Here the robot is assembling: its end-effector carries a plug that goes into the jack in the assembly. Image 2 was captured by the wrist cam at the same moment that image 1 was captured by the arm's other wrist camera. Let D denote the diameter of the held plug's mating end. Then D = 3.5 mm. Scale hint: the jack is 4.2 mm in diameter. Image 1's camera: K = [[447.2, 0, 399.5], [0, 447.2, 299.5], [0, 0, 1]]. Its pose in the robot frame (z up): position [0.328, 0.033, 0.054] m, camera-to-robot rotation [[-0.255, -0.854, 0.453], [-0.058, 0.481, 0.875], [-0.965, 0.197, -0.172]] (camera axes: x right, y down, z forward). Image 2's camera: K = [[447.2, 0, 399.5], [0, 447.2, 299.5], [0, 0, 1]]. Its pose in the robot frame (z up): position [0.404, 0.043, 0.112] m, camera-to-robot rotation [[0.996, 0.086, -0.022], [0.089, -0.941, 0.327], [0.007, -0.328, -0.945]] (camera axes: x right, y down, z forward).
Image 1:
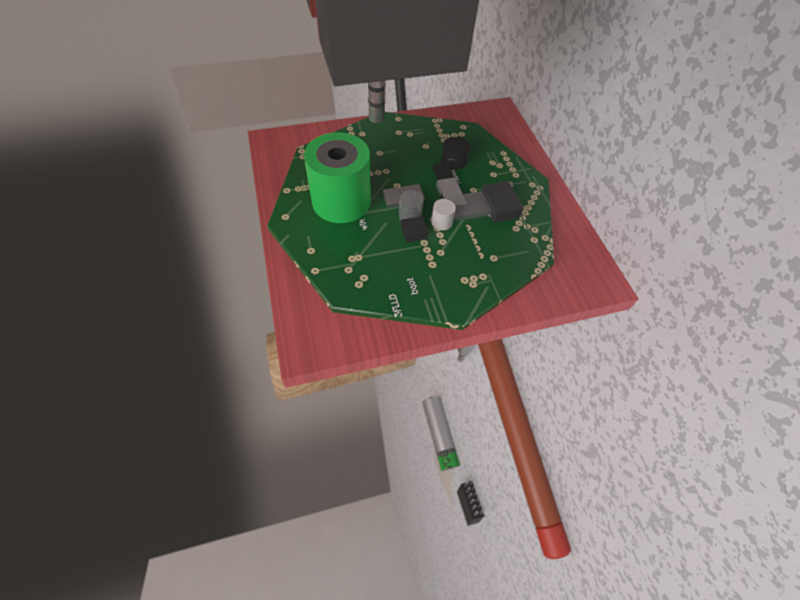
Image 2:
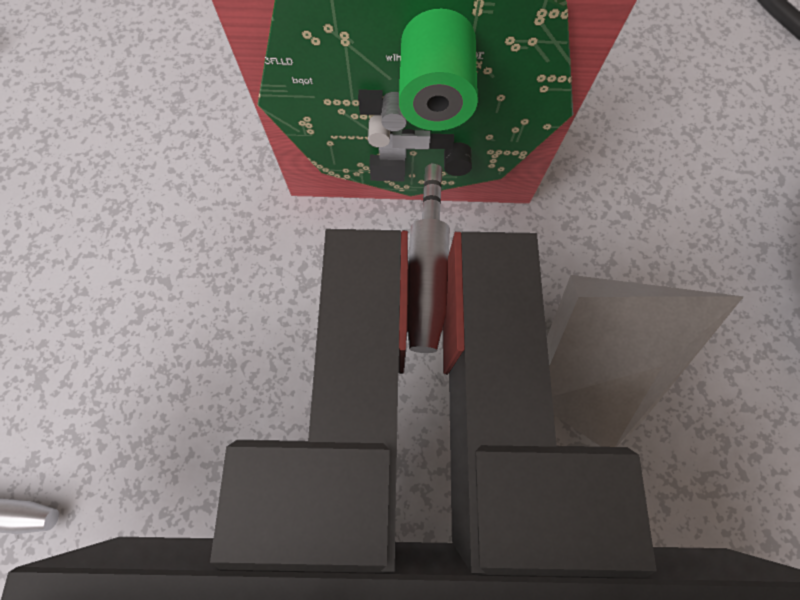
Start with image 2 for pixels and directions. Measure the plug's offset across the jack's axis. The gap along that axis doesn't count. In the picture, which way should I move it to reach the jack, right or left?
right
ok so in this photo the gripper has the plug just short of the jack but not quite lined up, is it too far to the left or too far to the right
too far to the left
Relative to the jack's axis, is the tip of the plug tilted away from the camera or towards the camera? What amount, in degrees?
0°
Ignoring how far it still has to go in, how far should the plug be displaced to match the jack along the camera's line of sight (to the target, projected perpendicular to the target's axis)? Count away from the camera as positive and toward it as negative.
-9.2 mm
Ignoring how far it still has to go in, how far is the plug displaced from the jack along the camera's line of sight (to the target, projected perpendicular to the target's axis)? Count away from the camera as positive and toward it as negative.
+9.2 mm
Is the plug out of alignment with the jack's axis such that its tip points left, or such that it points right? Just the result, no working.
Right
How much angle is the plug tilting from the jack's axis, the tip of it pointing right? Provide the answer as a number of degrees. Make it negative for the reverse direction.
+2
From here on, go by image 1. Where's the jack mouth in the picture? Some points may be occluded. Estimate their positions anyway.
[337, 153]
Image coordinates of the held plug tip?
[376, 119]
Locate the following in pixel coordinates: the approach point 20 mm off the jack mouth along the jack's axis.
[328, 68]
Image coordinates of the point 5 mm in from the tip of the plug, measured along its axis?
[376, 99]
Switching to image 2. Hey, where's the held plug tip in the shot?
[433, 167]
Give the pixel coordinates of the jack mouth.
[437, 103]
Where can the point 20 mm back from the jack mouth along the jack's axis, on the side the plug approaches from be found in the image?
[437, 195]
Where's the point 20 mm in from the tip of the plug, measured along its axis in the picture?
[428, 256]
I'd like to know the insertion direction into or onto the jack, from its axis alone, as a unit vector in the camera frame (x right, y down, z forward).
[0.03, -0.94, 0.33]
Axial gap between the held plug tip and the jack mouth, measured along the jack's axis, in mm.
7.5 mm
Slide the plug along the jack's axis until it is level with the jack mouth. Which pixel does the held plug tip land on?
[434, 136]
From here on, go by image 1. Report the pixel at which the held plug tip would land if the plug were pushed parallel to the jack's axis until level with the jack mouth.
[376, 147]
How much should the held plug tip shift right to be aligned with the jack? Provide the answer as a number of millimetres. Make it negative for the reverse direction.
-9.1
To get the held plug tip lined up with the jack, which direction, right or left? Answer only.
Left
